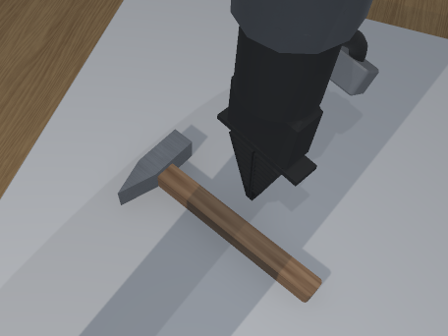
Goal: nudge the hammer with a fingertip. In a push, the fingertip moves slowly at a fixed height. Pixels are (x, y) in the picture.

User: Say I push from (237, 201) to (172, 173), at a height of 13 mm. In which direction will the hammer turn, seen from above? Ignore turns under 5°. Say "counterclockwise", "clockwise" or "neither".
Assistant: clockwise
